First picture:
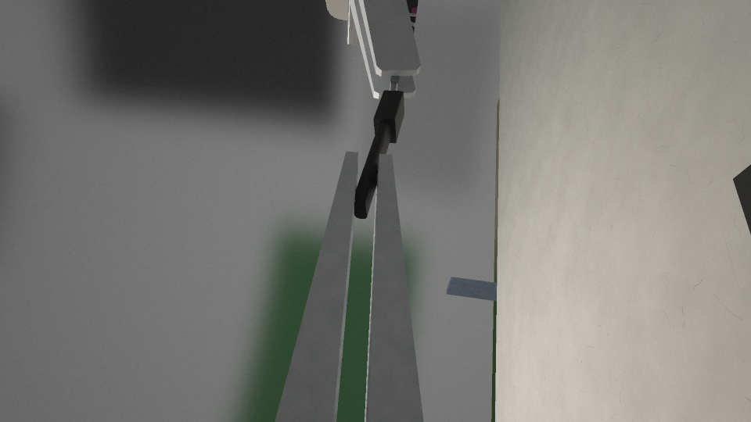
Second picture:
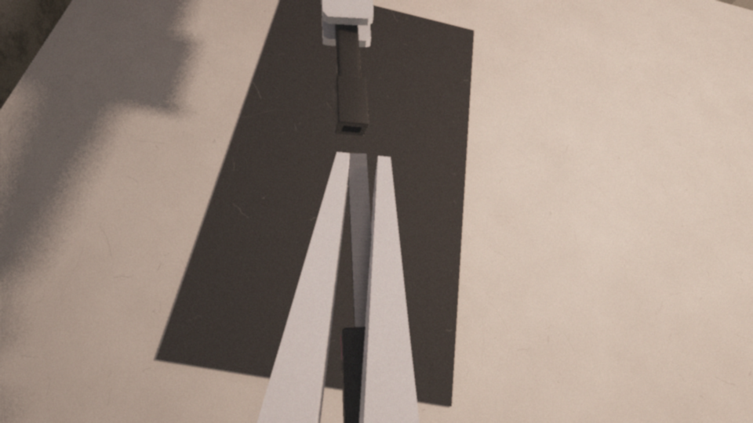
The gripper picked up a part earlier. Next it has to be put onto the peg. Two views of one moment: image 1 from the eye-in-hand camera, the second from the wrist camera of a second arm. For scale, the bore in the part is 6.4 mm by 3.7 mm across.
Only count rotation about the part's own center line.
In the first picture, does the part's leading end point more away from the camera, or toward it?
away
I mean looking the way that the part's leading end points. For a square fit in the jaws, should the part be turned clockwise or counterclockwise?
clockwise
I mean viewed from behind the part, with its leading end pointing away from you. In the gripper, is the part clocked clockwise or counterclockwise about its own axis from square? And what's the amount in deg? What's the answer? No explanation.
9° counterclockwise
